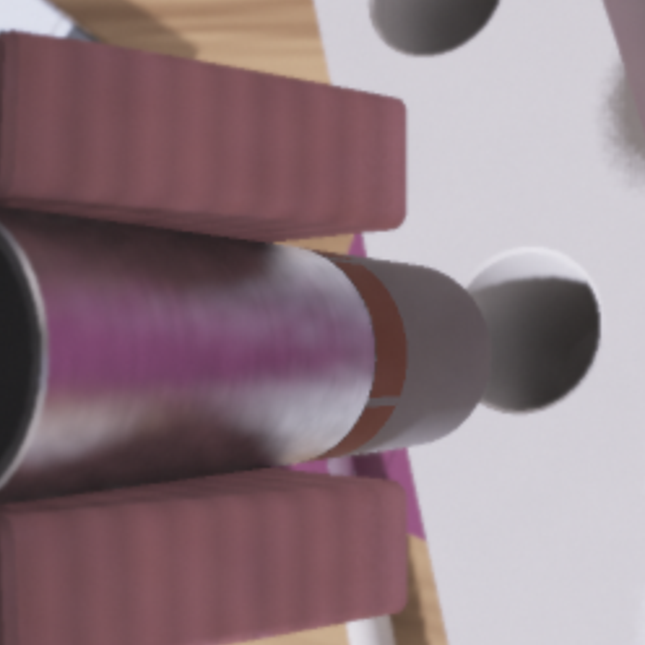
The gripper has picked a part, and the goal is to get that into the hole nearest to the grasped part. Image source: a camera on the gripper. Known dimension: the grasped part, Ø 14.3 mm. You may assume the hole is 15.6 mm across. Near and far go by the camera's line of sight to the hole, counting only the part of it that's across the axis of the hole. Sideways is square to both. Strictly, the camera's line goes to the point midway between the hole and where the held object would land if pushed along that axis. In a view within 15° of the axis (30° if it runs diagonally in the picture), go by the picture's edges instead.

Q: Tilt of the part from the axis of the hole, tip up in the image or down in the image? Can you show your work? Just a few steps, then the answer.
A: Tip at [408, 355]
30 mm back along its center line: [183, 355]
If it were straight, that would be at [185, 262]
The difference has a component of 83.7 px down in the image
At about 17.09 px/mm, that's 83.7 / 17.09 = 4.9 mm
Its tail end leans asin(4.9 / 30) = 9° that way, so its tip points up in the image
=> up

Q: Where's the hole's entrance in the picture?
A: [522, 329]

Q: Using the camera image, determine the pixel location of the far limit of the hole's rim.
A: [457, 298]

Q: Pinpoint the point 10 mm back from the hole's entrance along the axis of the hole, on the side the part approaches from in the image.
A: [482, 307]

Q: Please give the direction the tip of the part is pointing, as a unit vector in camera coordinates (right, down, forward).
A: [0.44, 0.00, 0.90]

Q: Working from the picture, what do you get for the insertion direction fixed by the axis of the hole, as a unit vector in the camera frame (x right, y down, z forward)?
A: [0.44, 0.18, 0.88]

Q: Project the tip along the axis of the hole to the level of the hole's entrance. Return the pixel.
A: [515, 399]
